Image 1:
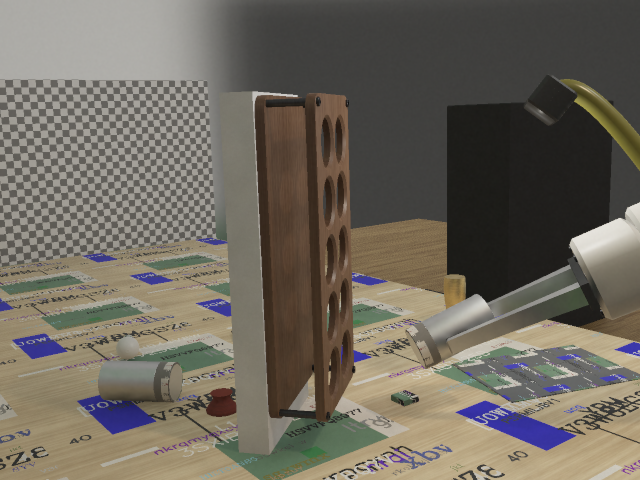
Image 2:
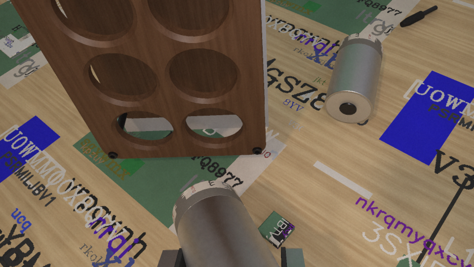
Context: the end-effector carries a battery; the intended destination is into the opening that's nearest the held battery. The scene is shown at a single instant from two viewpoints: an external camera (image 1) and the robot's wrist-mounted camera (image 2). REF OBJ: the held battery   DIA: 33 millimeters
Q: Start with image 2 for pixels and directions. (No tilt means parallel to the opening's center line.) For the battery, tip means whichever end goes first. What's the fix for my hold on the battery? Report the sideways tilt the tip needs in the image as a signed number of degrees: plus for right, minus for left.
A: 17°
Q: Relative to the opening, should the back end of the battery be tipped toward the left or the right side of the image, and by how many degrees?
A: Toward the left side, 17 degrees
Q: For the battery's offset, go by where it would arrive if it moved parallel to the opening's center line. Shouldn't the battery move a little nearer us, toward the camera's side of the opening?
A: No
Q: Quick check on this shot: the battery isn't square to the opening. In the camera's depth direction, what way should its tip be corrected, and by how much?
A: Toward the camera, 28°
